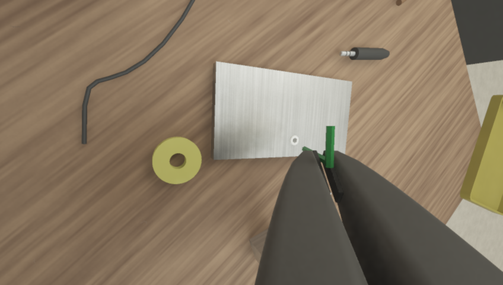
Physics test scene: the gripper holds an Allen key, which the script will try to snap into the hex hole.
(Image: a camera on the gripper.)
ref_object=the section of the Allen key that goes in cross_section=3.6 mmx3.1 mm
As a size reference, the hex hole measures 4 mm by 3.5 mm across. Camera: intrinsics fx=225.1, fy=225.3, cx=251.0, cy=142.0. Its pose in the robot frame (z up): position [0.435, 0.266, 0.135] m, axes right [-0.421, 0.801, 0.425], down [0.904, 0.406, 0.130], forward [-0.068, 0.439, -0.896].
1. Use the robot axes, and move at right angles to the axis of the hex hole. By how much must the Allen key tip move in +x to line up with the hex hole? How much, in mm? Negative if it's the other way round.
-5.3
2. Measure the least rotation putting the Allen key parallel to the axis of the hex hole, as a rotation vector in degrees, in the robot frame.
[-23, -10, 0]
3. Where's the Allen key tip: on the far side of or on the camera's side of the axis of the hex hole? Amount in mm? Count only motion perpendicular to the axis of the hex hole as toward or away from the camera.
6.0 mm to the camera's side
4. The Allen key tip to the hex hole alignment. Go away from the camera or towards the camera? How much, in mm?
6.0 mm away
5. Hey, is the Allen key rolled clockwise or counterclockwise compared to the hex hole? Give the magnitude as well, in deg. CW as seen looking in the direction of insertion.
Unclear from this view: somewhere between 13° clockwise and 43° counterclockwise. A closer look or another angle would help.
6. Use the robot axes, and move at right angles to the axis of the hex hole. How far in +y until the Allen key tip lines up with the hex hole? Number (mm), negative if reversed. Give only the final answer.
4.9
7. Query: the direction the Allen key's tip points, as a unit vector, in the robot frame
[-0.16, 0.39, -0.90]
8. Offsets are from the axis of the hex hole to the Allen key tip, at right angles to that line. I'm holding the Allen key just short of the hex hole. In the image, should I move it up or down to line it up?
up
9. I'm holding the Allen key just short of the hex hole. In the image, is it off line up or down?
down
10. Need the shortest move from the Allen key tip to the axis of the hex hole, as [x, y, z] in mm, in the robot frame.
[-5.3, 4.9, 0.0]
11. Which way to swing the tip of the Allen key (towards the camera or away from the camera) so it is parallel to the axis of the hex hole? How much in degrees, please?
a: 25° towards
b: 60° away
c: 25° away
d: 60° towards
a
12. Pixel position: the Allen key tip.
[304, 148]
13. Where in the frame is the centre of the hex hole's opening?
[294, 140]
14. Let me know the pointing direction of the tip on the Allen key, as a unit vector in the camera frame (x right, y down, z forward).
[0.00, -0.10, 0.99]
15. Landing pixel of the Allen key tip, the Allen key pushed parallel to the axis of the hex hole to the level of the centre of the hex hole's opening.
[286, 144]
